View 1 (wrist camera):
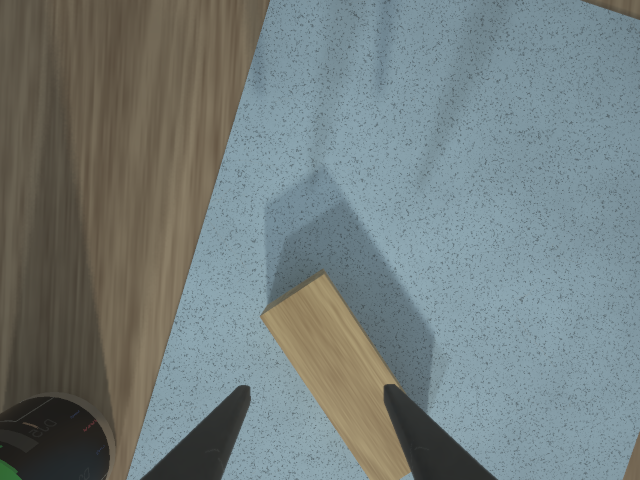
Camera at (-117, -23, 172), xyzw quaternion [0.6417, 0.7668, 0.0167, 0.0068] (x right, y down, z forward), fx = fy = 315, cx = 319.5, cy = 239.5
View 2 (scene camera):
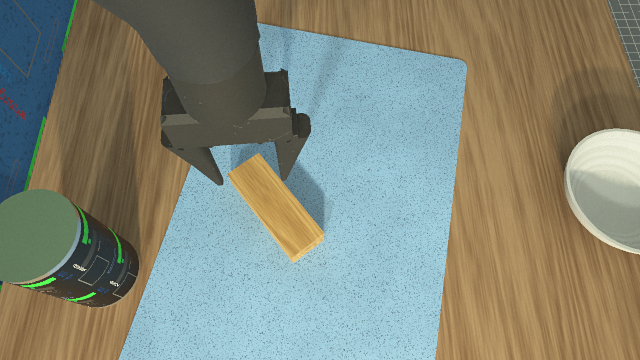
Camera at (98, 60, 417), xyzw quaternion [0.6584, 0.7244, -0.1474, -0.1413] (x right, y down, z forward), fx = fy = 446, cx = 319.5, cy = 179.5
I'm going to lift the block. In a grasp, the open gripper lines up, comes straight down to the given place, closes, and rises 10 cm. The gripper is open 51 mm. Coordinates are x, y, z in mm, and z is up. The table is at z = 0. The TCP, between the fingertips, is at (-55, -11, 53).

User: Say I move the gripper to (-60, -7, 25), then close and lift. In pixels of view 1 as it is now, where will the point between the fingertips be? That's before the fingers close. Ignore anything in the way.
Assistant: (328, 353)

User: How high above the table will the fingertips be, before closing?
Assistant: 25 mm

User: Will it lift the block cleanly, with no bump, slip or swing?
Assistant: No
